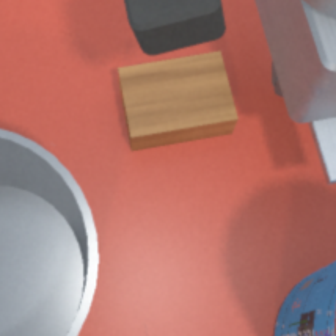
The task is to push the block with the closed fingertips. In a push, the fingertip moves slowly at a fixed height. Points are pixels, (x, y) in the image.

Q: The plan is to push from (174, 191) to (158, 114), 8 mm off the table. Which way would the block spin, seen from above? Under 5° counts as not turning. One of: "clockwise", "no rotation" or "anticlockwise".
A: clockwise

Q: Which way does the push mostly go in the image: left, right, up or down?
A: up
